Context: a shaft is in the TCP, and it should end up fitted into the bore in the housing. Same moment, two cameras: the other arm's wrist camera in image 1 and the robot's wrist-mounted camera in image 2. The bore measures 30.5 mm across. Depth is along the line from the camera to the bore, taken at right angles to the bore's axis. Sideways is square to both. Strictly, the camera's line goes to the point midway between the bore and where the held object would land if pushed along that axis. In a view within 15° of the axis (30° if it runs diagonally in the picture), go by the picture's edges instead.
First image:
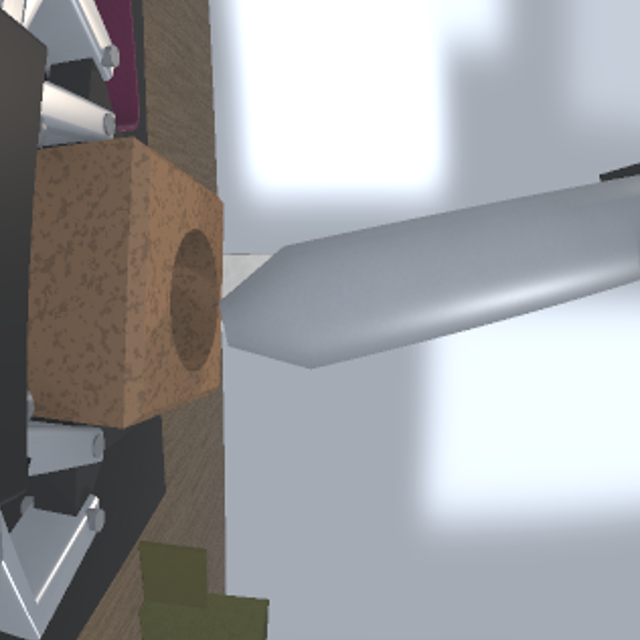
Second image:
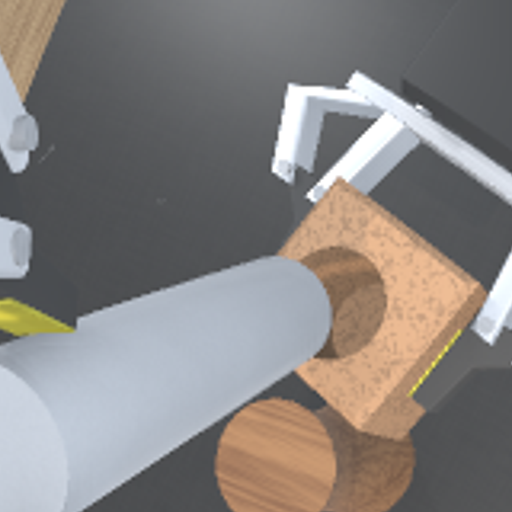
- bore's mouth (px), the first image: [197, 300]
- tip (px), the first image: [223, 324]
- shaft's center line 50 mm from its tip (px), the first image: [436, 275]
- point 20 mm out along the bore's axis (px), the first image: [290, 302]
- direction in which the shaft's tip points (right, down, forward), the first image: [-0.97, 0.22, 0.07]
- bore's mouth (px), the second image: [331, 302]
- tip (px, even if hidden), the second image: [301, 301]
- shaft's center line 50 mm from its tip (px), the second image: [219, 340]
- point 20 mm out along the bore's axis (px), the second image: [303, 286]
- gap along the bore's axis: 5 mm
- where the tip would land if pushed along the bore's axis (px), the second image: [307, 305]
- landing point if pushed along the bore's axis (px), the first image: [203, 323]

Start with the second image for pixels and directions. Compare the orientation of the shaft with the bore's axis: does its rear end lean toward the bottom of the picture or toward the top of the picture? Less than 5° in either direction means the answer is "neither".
down

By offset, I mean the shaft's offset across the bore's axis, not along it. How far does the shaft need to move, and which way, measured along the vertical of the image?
4 mm toward the top

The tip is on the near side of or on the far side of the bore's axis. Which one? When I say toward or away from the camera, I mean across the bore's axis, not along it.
far side

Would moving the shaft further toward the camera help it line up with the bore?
Yes

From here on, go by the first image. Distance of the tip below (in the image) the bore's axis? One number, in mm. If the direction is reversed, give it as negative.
5

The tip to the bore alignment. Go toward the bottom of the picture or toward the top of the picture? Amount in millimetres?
up, 5 mm
